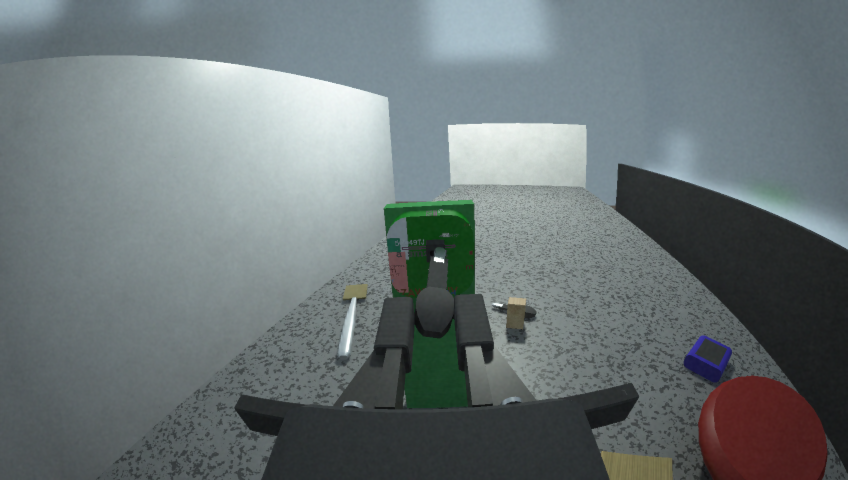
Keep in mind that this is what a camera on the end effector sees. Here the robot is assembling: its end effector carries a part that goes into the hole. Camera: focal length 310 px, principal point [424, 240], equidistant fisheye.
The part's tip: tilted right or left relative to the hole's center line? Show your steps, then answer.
Tip at [440, 248]
50 mm back along its center line: [432, 327]
If it were straight, that would be at [443, 298]
The difference has a component of 11.5 px left
At about 2.93 px/mm, that's 11.5 / 2.93 = 3.9 mm
Its tail end leans asin(3.9 / 50) = 4° that way, so its tip points right
=> Right

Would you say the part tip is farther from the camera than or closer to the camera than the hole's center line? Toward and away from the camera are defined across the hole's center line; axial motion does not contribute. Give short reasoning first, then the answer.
Tip at [440, 248], hole at [435, 253]
Gap along the axis ≈ 1.0 mm
Pushed straight in, it lands at [440, 247]
Its miss has a component of 5.3 px closer to the camera
Scale that way ≈ 1.94 px/mm
Offset = 5.3 / 1.94 = 2.7 mm
=> Closer

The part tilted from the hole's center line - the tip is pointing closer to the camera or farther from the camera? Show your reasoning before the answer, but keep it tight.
If it were straight, the part would be seen about 19° from end-on
It's seen about 34° from end-on
Its tail end leans 34 - 19 = 15° farther from the camera, so its tip points closer to the camera
=> Closer
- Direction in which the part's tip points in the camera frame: [0.09, -0.54, 0.84]
